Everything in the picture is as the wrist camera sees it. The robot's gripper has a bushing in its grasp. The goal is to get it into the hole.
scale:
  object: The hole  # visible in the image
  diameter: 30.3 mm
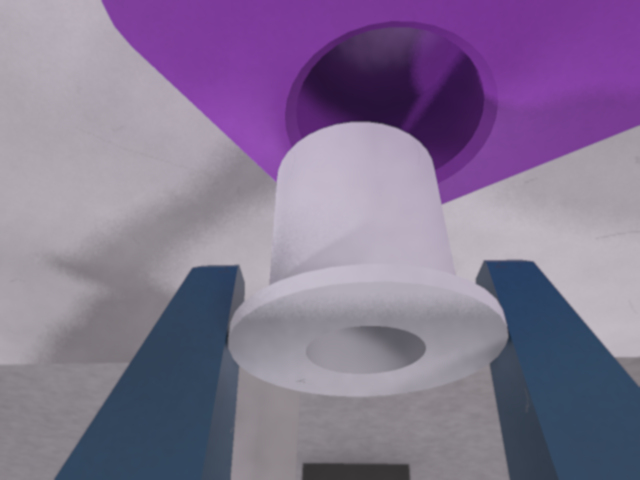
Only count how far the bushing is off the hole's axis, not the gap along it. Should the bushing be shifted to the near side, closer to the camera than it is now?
Yes
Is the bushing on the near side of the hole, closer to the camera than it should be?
No
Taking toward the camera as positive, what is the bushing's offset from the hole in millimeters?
-4.6 mm
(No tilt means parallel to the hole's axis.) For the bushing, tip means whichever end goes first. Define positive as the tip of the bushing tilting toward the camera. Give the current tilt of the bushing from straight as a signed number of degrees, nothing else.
2.2
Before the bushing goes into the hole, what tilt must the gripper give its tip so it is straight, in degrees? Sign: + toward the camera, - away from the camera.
-2.2°
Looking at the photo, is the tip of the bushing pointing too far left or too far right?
It's pointing too far left.
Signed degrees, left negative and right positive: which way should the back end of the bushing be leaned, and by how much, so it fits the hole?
-1.8°
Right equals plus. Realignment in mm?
5.9 mm
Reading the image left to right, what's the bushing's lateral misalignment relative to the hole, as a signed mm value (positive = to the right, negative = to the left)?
-5.9 mm
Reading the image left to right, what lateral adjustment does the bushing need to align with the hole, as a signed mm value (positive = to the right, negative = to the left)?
+5.9 mm
